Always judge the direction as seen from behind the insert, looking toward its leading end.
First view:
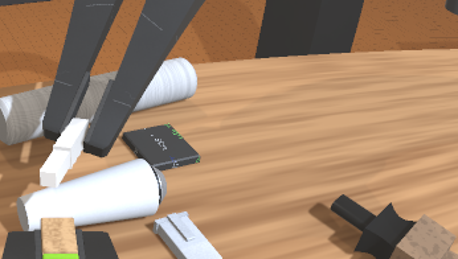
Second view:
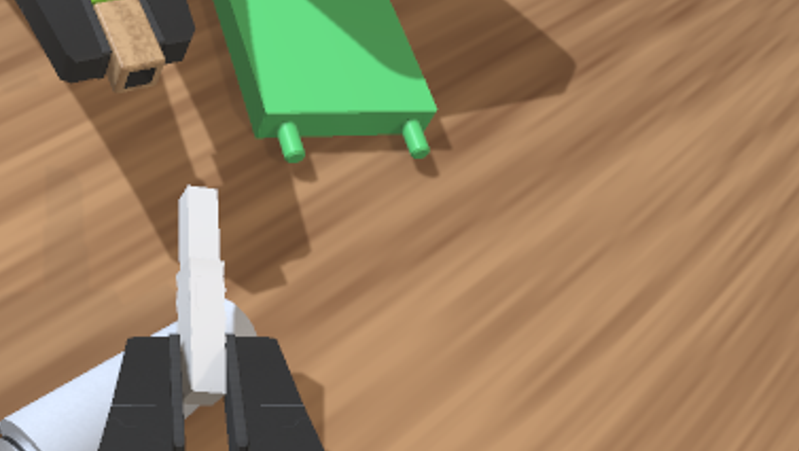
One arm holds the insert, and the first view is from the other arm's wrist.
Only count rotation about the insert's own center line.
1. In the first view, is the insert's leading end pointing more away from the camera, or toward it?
toward

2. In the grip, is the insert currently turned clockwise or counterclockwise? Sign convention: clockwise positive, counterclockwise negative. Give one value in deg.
14.6
